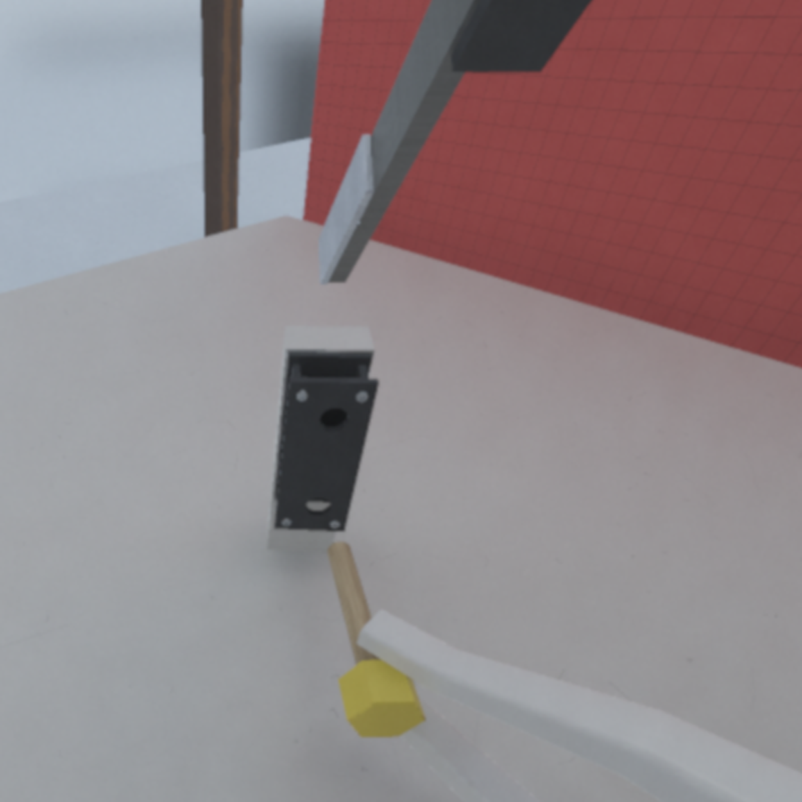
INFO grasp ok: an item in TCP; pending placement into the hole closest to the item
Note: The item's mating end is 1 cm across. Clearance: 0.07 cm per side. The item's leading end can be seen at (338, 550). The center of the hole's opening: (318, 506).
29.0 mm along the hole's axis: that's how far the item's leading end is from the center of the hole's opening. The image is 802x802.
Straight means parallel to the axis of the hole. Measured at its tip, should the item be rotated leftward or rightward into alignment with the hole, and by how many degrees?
Rightward, 6°

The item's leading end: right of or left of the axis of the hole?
Right

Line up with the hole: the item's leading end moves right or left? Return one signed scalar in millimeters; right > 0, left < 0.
-7.0

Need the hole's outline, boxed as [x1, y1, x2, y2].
[306, 497, 330, 515]

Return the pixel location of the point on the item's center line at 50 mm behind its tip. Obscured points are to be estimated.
(364, 643)

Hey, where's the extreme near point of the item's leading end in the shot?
(338, 541)

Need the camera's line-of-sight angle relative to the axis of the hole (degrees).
41 deg

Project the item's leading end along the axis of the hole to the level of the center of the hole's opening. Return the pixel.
(333, 506)

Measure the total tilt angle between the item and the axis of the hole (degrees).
6 deg
